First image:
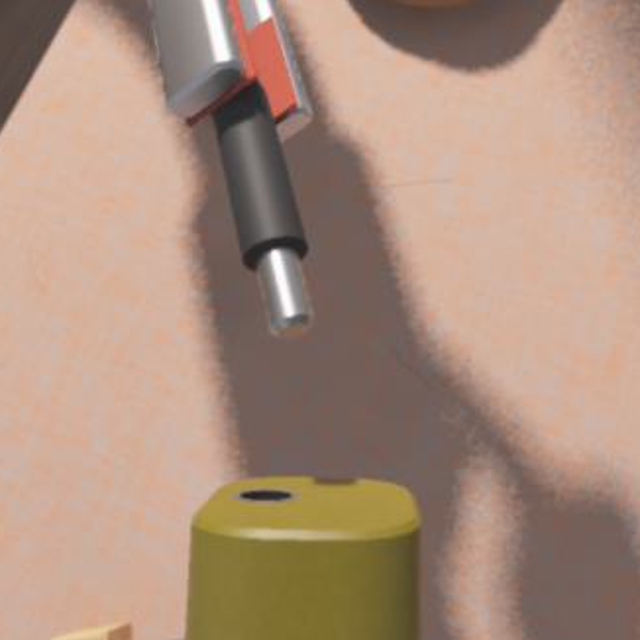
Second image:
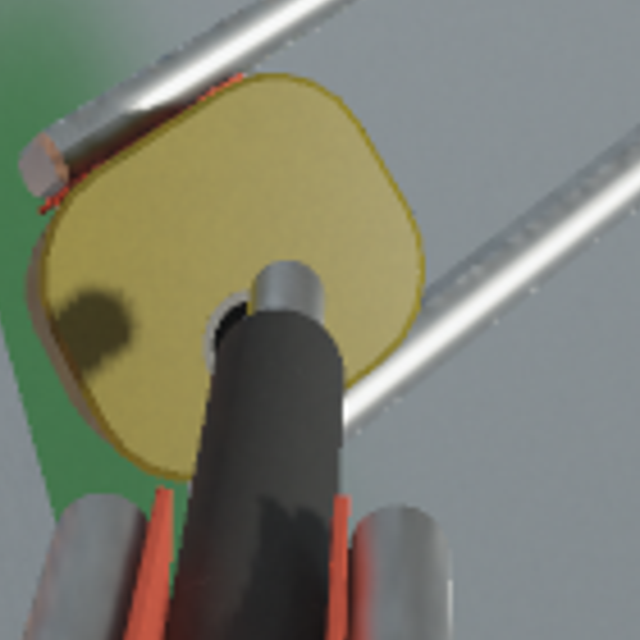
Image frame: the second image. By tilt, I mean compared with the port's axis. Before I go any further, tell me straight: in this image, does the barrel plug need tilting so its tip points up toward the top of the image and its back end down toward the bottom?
No

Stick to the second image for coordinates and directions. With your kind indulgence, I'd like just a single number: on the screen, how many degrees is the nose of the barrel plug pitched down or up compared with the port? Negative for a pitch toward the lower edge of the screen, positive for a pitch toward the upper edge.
+26.6°

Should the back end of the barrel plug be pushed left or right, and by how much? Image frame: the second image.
Right, 10.7°

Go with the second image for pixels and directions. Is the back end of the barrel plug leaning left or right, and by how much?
Left, 10.7°

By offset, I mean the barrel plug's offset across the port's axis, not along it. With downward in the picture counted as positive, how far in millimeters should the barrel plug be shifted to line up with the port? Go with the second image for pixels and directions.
+3.4 mm

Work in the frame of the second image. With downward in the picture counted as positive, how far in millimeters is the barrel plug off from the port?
-3.4 mm
